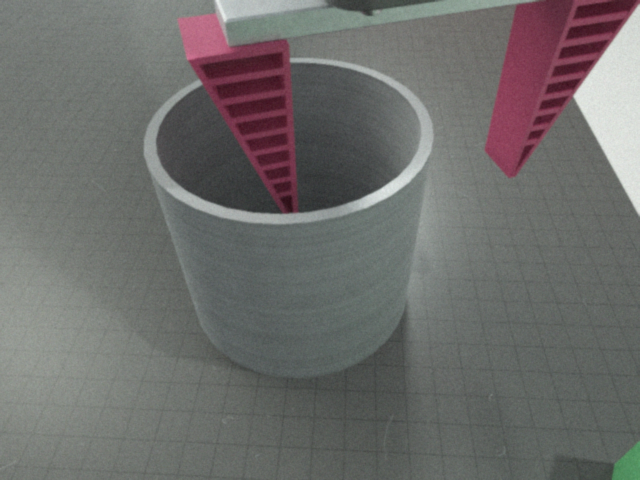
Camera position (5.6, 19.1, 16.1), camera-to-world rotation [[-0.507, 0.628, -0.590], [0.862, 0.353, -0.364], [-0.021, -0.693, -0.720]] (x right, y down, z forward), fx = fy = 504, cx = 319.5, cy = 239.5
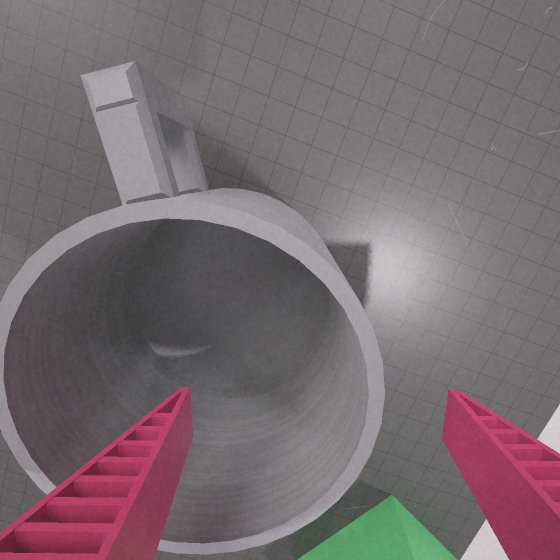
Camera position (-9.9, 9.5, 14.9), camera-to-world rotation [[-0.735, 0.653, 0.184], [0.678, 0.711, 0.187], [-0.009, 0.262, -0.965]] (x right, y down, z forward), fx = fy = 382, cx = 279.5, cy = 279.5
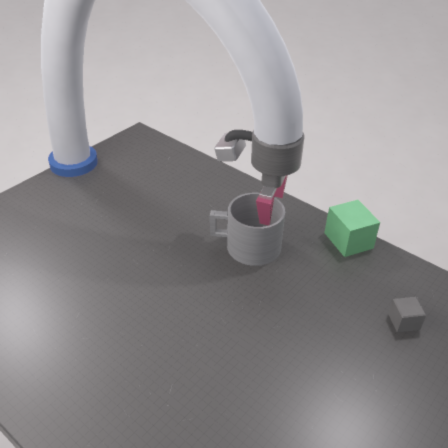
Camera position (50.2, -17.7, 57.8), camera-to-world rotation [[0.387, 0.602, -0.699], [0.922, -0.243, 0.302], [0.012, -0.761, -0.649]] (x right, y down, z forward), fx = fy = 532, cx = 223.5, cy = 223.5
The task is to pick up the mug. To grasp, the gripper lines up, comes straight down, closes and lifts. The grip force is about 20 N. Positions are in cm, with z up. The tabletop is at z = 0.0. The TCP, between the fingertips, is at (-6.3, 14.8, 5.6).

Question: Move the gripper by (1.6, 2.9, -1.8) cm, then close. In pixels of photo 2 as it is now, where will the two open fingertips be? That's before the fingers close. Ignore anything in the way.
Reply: (233, 464) and (437, 466)

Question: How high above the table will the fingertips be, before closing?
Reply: 3.9 cm

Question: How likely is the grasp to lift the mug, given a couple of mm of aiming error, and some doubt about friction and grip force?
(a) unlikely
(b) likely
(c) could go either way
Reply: a
